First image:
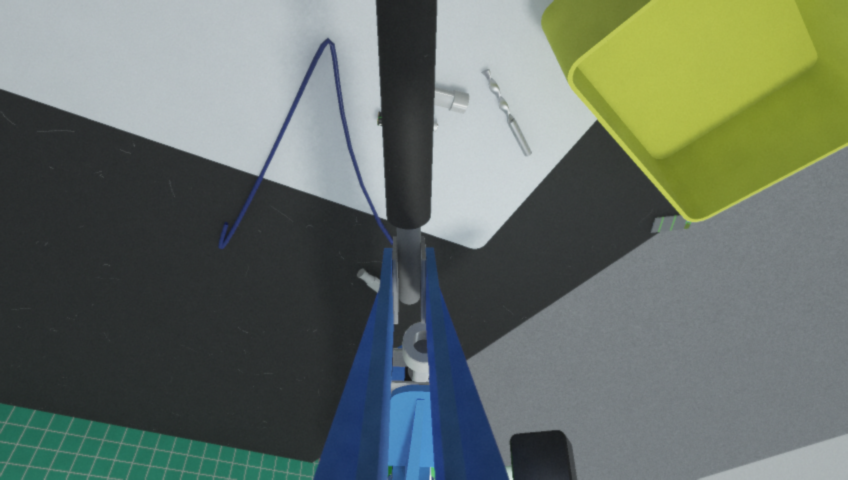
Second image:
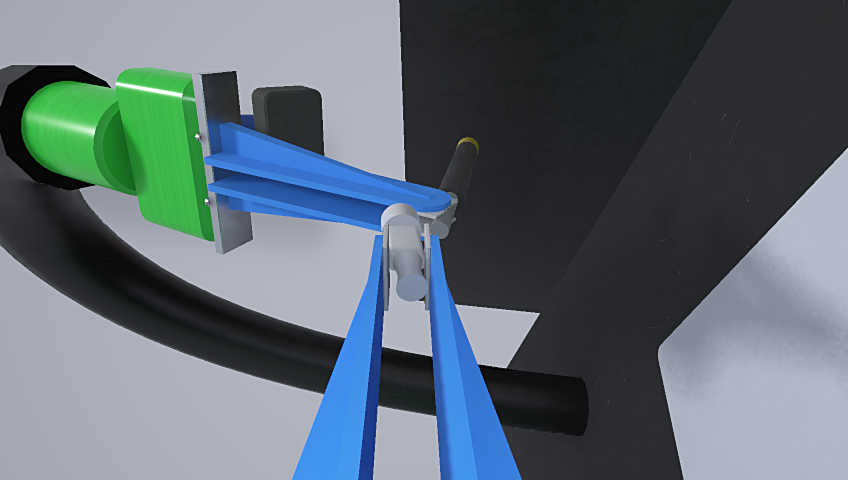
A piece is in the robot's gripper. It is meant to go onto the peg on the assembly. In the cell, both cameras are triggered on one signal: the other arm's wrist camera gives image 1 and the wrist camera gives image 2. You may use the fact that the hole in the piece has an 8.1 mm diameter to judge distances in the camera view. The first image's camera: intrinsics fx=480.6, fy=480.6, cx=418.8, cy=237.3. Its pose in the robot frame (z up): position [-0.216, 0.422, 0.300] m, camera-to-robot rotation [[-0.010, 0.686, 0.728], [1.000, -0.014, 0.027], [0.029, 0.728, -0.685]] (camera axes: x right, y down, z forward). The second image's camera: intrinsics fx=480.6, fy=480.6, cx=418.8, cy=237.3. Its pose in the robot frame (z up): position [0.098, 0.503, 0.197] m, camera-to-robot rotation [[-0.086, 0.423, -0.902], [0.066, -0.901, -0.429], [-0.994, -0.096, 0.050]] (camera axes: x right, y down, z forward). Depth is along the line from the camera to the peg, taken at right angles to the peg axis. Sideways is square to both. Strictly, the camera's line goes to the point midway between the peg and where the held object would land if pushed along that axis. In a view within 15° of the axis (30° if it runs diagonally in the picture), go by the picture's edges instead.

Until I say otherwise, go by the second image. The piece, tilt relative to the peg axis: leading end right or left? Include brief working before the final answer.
Leading end at [399, 220]
30 mm back along its center line: [406, 258]
If it were straight, that would be at [380, 254]
The difference has a component of 25.3 px right
At about 2.98 px/mm, that's 25.3 / 2.98 = 8.5 mm
Its tail end leans asin(8.5 / 30) = 16° that way, so its leading end points left
=> Left
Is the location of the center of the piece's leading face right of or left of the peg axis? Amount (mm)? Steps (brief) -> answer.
Leading end at [399, 220], peg at [439, 230]
Gap along the axis ≈ 6.2 mm
Pushed straight on, it lands at [403, 214]
Its miss has a component of 39.7 px left
Scale that way ≈ 2.49 px/mm
Offset = 39.7 / 2.49 = 15.9 mm
=> Left, 15.9 mm
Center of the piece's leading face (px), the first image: [424, 341]
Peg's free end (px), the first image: [409, 296]
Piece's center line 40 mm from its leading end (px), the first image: [419, 375]
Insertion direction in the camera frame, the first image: [0.01, -0.75, -0.66]
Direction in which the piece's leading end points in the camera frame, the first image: [0.04, -0.53, -0.85]
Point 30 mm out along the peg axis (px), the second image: [427, 265]
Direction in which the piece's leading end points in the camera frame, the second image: [-0.11, -0.46, 0.88]
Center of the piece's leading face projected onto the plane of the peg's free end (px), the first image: [424, 330]
